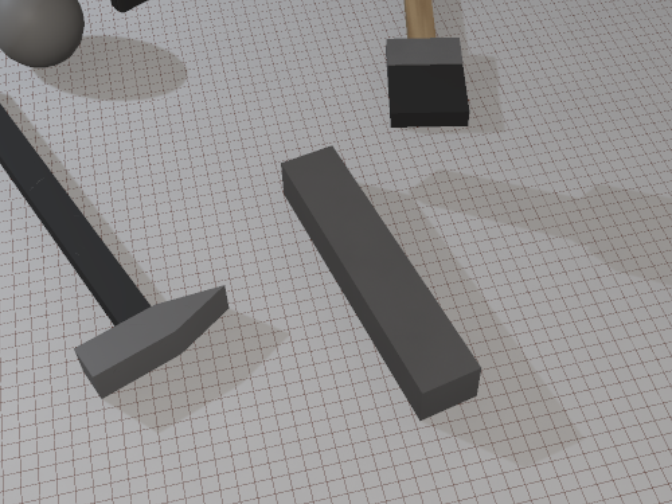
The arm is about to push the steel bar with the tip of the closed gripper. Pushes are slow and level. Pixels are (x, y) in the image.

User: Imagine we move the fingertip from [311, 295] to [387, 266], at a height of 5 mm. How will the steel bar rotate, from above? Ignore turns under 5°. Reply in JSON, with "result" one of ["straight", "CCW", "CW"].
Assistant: {"result": "CW"}
